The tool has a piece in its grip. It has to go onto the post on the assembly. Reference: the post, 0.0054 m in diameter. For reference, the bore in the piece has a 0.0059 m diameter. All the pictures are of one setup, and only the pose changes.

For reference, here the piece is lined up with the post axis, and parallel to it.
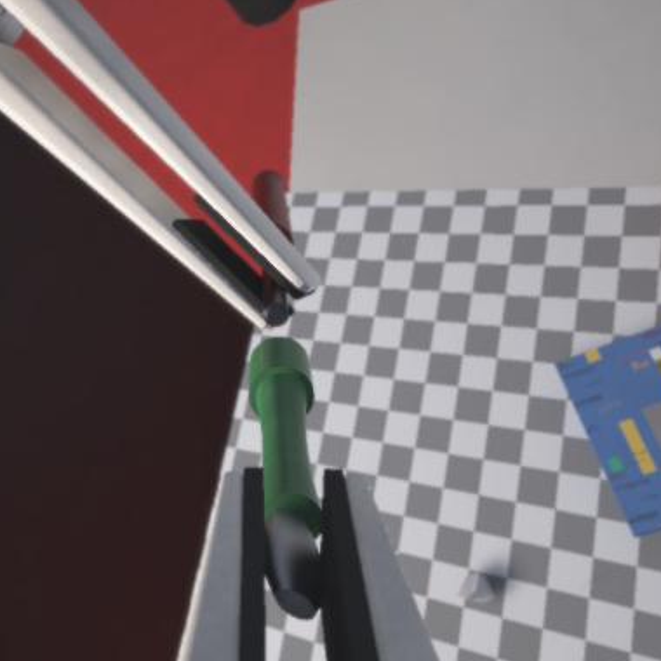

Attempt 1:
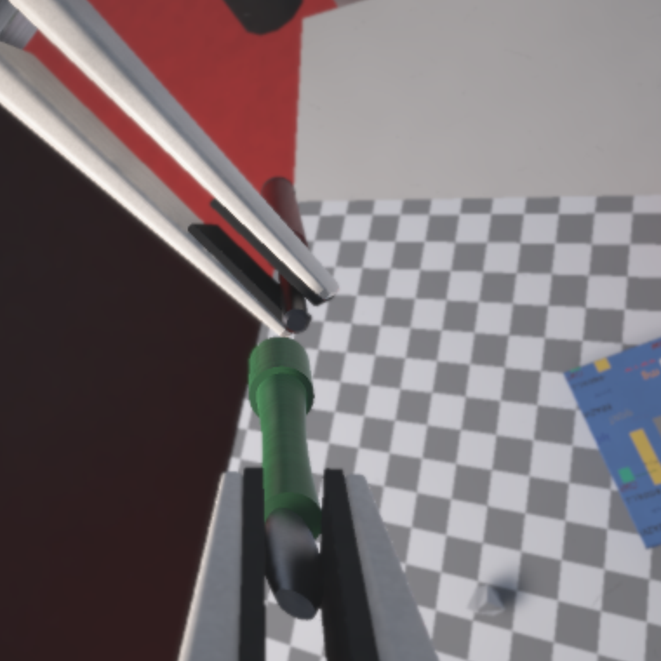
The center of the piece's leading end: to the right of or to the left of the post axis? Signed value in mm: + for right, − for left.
-4.0
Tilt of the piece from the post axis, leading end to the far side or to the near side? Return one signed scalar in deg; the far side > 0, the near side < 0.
-1
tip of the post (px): (296, 322)
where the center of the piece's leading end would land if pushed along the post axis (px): (276, 324)
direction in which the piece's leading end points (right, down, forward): [0.05, -0.31, 0.95]

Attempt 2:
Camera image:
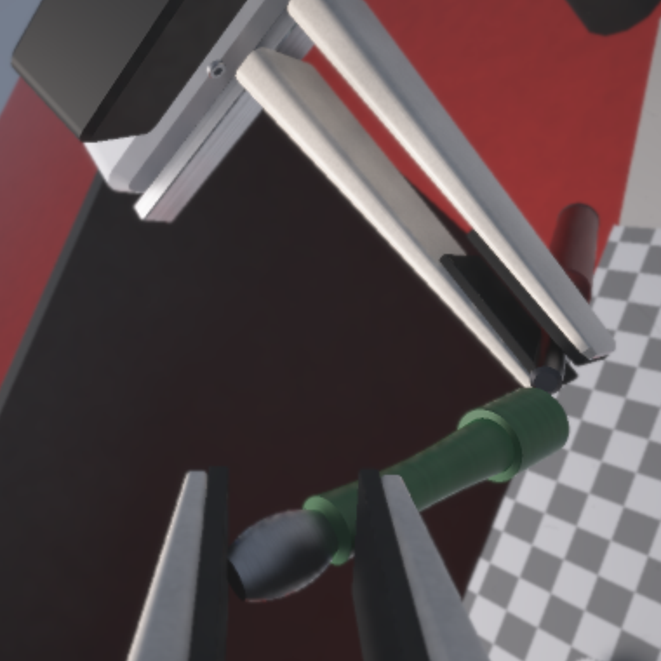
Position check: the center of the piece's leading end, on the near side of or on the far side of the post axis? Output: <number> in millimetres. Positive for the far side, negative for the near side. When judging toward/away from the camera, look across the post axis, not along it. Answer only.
-1.6
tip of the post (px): (545, 382)
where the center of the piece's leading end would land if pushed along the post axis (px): (546, 374)
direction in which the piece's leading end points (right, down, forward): [0.79, -0.18, 0.59]
